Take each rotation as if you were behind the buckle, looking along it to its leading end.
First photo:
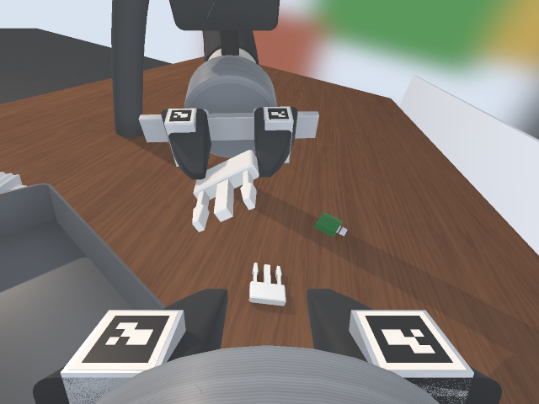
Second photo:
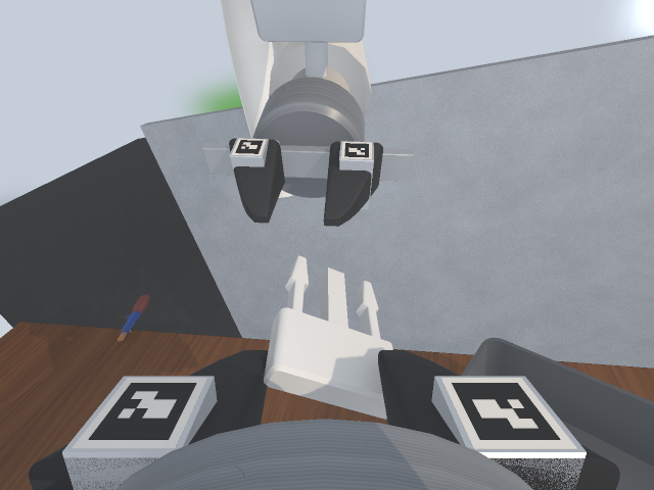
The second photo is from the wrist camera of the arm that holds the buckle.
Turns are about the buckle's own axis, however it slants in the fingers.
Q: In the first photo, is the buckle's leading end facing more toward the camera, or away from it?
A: Toward
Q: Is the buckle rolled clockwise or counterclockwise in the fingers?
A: Clockwise
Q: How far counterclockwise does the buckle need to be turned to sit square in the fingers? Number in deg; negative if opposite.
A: 26
